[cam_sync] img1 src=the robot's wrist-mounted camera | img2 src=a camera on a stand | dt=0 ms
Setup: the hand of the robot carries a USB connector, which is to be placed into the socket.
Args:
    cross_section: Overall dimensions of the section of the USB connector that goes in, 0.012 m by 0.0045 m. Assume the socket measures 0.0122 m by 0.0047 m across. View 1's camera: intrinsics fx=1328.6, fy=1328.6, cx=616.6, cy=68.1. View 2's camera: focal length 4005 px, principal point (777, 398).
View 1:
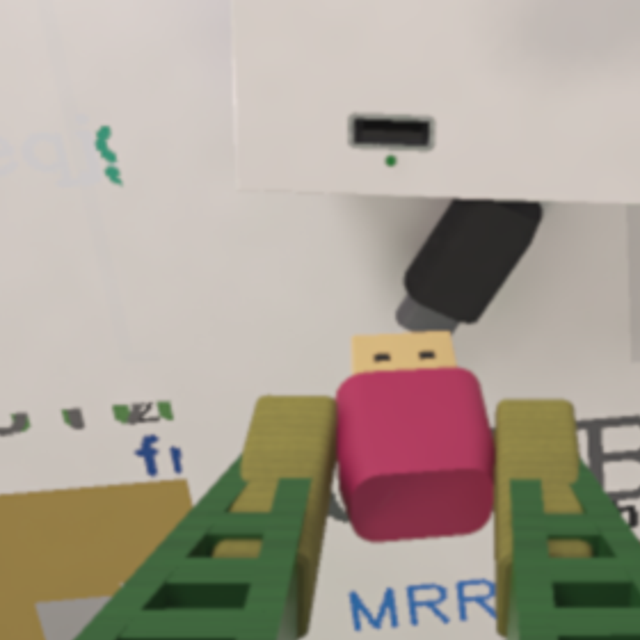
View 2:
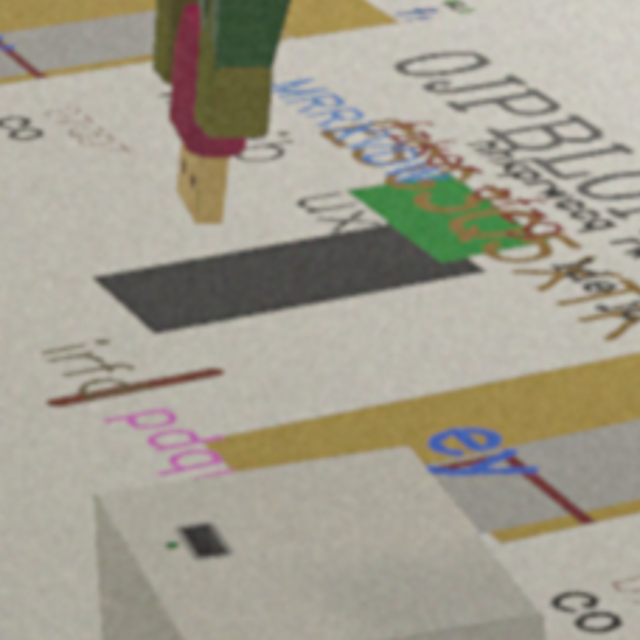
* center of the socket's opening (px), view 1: (391, 132)
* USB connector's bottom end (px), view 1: (400, 348)
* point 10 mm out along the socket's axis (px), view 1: (387, 162)
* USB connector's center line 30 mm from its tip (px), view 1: (422, 499)
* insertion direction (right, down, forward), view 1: [-0.09, -0.43, 0.90]
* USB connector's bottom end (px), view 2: (199, 207)
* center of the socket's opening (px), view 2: (203, 541)
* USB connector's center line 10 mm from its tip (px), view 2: (205, 148)
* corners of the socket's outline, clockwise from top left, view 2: (179, 528), (208, 523), (228, 553), (199, 558)
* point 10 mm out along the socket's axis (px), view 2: (200, 484)
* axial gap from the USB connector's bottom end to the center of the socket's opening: 58 mm
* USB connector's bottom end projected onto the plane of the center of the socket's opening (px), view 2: (217, 551)
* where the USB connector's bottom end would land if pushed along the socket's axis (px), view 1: (420, 128)

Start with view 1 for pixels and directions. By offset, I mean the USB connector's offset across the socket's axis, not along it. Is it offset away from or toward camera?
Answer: Toward

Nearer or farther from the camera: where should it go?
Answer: farther

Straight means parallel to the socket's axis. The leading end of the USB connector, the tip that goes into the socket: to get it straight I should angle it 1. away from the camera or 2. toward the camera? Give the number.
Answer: 2

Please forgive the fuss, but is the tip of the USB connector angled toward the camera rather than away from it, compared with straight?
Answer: No

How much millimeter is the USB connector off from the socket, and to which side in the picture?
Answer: 5 mm to the right

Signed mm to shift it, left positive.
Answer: 5 mm

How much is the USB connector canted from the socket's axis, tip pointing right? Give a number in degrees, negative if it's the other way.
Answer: -7

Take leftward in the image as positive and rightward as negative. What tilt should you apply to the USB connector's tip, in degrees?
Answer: -7°

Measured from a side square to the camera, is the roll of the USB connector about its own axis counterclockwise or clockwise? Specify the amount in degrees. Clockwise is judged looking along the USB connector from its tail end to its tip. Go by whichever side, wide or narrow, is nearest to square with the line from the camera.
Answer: clockwise, 8 degrees
